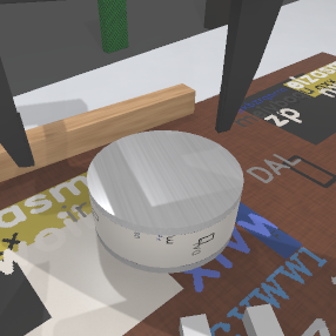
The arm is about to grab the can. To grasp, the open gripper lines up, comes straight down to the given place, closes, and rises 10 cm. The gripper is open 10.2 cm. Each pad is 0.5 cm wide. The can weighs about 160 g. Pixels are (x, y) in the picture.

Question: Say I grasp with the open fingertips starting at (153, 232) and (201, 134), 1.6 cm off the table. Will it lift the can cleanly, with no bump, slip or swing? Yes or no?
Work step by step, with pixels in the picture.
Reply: Way in: a finger hits the can at (149, 207).
Answer: No
